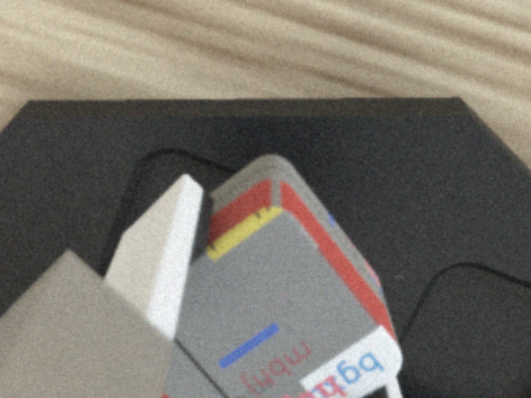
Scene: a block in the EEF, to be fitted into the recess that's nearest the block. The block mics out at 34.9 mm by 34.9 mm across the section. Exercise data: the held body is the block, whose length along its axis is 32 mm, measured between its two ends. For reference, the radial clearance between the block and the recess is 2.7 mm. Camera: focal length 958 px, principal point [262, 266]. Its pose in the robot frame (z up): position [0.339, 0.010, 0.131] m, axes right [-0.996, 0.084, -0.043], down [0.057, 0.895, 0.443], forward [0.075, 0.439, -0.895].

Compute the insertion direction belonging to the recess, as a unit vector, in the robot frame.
[0.00, 0.00, -1.00]
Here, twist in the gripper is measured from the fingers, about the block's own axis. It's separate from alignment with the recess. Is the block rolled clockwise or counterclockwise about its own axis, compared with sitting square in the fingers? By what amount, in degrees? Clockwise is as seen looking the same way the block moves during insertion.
clockwise, 8°
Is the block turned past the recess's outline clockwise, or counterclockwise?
clockwise
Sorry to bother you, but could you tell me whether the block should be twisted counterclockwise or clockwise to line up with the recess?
Counterclockwise
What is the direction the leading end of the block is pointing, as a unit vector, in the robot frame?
[0.05, 0.09, -0.99]
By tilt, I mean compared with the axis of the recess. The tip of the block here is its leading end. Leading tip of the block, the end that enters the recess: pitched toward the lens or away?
Away
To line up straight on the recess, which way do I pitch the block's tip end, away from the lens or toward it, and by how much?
Toward the lens, 6°
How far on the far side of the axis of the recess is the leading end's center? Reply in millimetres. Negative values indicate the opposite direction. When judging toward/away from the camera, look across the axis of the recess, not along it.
-14
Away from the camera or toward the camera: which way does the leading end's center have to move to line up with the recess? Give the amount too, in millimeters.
away, 14 mm
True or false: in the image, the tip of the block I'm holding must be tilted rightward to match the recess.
True
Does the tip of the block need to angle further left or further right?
Further right
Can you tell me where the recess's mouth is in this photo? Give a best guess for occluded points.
[208, 262]
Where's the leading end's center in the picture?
[257, 273]
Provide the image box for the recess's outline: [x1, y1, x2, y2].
[93, 147, 330, 365]
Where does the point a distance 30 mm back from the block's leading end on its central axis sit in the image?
[256, 343]
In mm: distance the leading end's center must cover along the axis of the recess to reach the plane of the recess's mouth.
28 mm
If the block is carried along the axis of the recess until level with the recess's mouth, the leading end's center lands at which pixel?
[263, 213]
